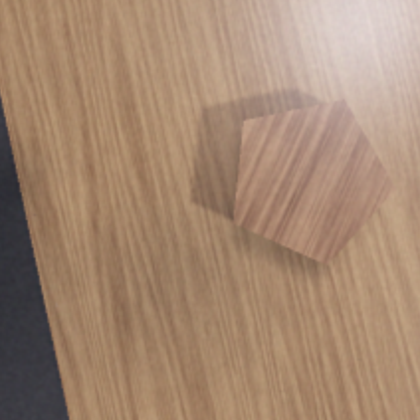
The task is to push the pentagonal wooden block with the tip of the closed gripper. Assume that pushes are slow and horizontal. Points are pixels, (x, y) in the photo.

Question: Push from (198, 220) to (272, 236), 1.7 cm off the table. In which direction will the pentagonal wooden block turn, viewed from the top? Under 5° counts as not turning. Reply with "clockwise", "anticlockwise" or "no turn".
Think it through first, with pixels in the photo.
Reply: In the photo, it goes mostly right.
The center of mass is at (308, 180).
The push's line passes below the center of mass.
Pushing right, below the center of mass, turns it counterclockwise.
Answer: anticlockwise
